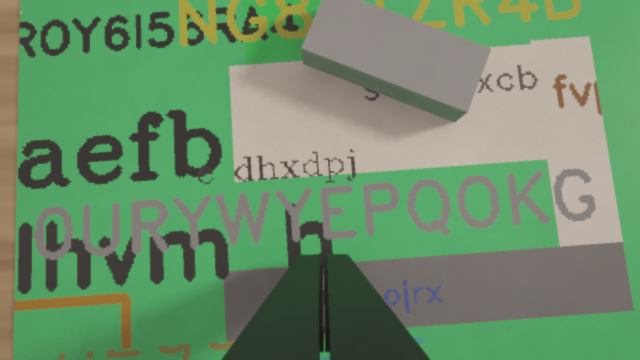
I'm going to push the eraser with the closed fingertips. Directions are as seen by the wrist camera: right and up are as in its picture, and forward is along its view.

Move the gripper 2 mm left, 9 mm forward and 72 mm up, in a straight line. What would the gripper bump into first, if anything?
The eraser
